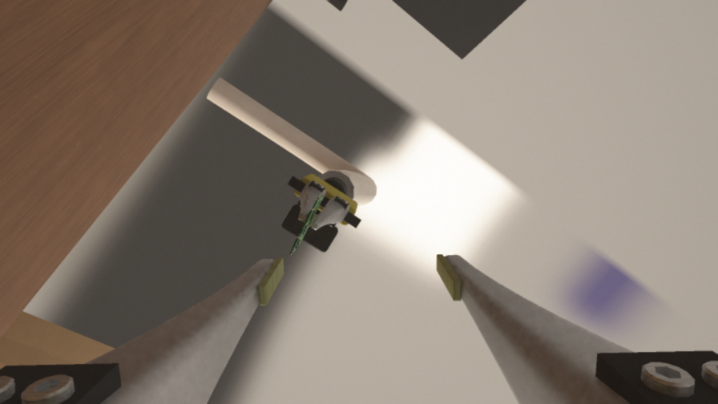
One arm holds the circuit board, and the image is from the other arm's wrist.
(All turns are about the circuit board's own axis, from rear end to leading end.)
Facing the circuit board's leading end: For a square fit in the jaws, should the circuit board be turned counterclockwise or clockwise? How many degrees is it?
clockwise, 6 deg
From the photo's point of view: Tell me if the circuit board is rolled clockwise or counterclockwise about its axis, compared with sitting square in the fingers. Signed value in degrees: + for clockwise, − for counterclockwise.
-6
